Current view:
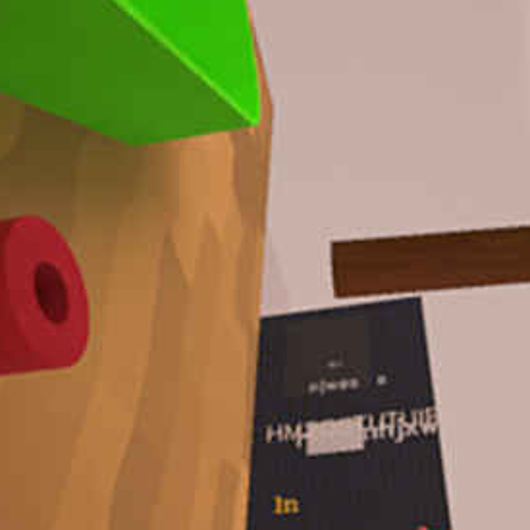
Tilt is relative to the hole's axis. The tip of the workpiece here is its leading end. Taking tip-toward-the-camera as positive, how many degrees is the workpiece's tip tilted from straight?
9 degrees
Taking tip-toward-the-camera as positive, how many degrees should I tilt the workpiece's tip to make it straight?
-9 degrees
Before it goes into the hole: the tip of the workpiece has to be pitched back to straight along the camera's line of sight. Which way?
Away from the lens
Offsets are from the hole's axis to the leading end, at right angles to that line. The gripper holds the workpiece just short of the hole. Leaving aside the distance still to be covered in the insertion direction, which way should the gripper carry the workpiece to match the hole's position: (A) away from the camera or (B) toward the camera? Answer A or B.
B
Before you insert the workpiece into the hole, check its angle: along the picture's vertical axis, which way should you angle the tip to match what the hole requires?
Down
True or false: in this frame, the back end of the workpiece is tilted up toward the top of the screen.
False
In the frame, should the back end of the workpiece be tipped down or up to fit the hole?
up
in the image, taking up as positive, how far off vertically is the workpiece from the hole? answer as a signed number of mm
-2.6 mm
